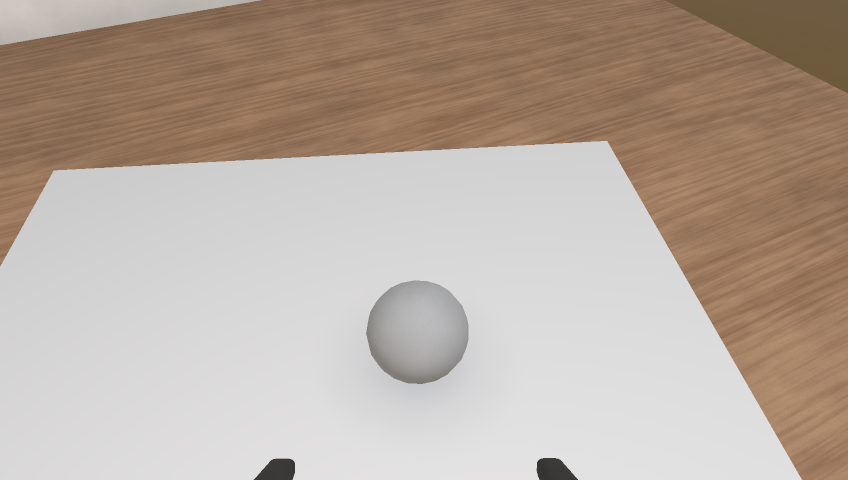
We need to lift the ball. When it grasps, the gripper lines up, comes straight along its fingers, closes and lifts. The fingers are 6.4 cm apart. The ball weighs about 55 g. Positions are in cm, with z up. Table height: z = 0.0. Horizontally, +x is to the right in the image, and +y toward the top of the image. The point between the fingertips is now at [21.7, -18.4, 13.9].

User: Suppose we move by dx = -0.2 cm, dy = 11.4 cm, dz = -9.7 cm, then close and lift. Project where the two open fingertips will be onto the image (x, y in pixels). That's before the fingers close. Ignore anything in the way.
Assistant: [351, 344] and [477, 344]

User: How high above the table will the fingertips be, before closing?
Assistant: 4.2 cm

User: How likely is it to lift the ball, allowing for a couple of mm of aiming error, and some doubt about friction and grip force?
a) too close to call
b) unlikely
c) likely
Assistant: b
